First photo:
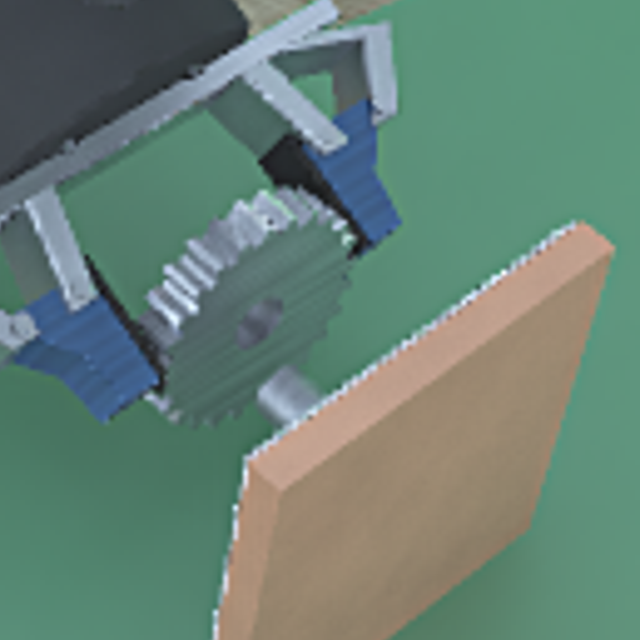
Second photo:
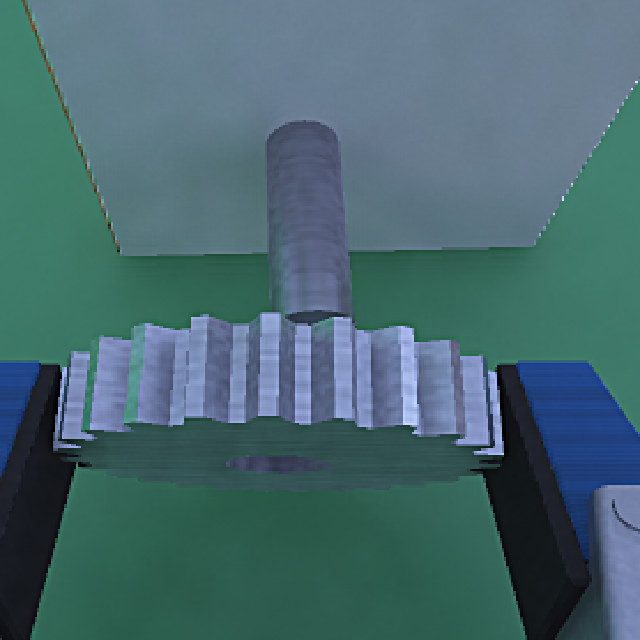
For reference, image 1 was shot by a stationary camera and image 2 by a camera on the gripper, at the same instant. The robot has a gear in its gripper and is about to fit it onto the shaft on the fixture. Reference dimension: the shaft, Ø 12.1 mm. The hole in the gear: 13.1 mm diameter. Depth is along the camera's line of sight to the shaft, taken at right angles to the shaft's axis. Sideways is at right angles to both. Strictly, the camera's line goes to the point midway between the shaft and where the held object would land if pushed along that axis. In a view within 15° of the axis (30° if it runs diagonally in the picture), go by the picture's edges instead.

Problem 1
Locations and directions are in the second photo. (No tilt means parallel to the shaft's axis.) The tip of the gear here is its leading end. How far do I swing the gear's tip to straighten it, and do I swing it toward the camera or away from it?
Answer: 5°, away from the camera
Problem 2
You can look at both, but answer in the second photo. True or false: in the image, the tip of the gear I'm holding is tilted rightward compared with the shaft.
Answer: True
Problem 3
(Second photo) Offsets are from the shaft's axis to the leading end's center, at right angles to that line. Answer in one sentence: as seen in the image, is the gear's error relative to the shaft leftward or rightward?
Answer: Its error is leftward.
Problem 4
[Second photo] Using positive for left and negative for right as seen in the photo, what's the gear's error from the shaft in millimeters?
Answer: +4.9 mm
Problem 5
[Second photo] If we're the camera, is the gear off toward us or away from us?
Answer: toward us
